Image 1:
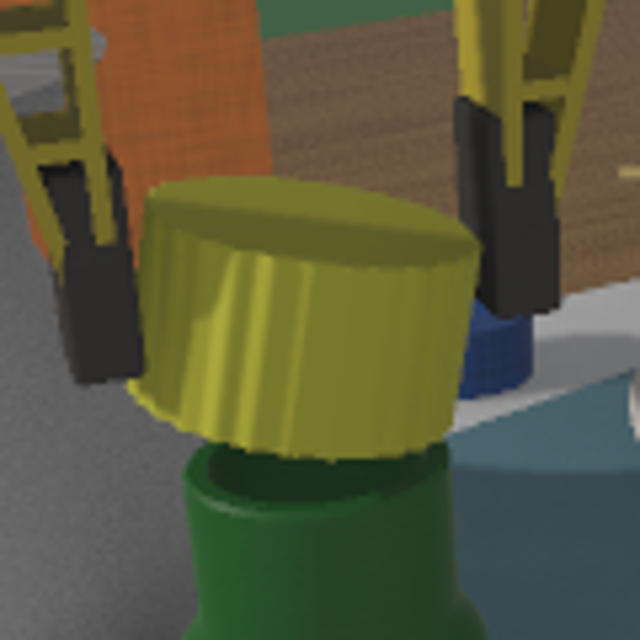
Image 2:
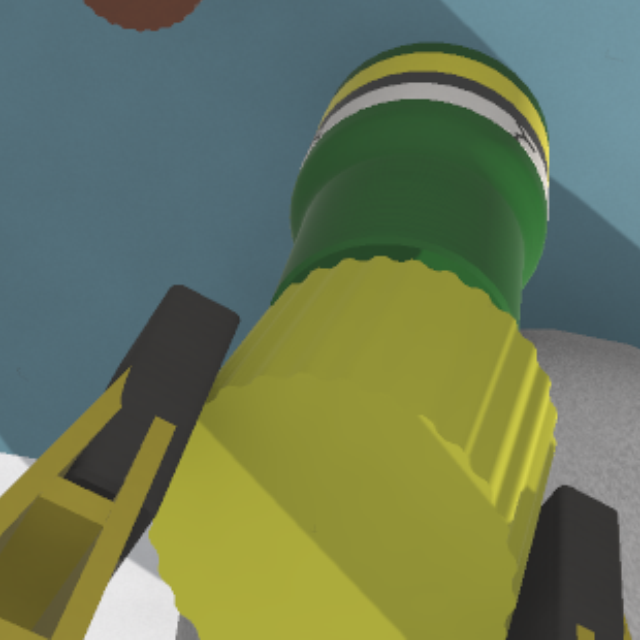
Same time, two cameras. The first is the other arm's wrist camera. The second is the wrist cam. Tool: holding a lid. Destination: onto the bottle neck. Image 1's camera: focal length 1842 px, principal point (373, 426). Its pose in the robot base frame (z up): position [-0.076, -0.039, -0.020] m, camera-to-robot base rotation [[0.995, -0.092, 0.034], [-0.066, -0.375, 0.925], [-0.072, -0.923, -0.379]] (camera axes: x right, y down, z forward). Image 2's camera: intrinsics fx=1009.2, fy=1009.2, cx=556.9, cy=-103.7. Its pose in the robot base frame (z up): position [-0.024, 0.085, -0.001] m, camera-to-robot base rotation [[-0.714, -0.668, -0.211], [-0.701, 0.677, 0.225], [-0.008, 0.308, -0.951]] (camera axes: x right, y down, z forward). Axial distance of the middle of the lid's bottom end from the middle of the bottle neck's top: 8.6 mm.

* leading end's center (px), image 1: (290, 396)
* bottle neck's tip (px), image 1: (316, 457)
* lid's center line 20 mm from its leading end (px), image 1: (312, 238)
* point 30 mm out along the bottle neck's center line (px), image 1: (294, 223)
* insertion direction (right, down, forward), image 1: [0.07, 0.92, 0.38]
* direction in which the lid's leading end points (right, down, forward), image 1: [-0.14, 0.93, 0.34]
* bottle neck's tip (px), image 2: (390, 347)
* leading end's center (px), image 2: (398, 405)
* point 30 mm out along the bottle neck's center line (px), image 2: (342, 560)
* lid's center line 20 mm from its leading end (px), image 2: (335, 532)
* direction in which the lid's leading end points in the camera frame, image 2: [0.18, -0.17, 0.97]
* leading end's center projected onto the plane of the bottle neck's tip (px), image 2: (408, 353)
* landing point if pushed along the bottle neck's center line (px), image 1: (296, 462)

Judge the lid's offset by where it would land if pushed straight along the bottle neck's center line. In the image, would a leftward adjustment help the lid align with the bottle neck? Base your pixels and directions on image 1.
No

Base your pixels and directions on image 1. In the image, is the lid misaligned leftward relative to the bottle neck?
Yes

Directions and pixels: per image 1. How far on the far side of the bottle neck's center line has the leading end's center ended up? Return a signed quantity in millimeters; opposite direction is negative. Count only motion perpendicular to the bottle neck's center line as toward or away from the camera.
-1

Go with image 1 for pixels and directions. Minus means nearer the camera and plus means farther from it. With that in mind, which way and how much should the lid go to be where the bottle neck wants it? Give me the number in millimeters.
+1 mm

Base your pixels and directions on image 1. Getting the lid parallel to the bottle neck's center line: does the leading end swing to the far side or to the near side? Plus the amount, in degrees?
far side, 1°

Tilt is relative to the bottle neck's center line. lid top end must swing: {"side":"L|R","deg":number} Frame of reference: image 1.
{"side":"L","deg":12}

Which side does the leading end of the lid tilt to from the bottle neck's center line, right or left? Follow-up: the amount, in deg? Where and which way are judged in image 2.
right, 11°

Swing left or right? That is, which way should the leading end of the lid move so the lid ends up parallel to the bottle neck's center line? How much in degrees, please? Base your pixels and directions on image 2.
left, 11°
